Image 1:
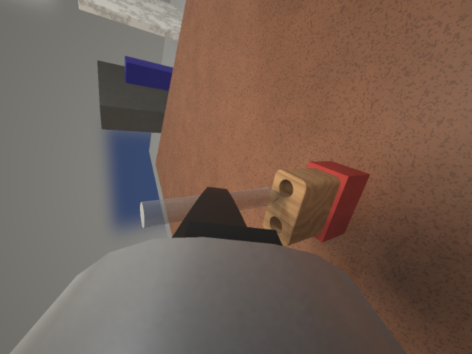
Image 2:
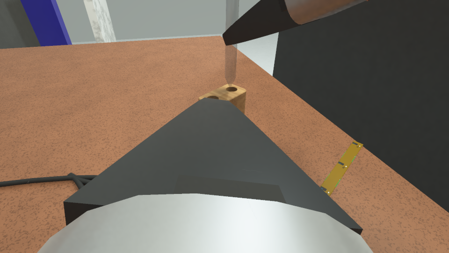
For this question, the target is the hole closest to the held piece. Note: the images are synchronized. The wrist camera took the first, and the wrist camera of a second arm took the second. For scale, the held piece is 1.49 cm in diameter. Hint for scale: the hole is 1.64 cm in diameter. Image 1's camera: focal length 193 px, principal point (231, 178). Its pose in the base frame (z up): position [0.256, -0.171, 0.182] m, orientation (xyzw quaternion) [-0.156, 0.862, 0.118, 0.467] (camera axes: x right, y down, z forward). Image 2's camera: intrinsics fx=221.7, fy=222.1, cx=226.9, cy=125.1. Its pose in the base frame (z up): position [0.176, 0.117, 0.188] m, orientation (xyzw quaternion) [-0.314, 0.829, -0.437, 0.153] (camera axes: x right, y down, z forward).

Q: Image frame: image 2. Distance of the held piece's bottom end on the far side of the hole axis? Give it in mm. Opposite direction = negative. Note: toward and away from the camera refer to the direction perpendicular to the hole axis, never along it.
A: -4.4
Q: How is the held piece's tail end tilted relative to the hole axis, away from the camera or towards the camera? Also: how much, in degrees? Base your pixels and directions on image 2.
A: 0.0°
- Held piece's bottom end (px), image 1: (279, 194)
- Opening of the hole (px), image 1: (285, 188)
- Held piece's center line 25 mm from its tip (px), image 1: (258, 197)
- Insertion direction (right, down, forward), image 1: [0.84, -0.06, 0.54]
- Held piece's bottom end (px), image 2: (230, 86)
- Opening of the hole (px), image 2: (231, 88)
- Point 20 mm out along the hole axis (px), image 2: (232, 75)
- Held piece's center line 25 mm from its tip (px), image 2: (230, 68)
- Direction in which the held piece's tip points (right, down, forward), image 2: [-0.02, 0.82, 0.57]
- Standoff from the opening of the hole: 6.6 mm
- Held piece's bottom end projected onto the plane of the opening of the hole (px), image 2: (229, 90)
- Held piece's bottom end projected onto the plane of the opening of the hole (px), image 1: (284, 193)
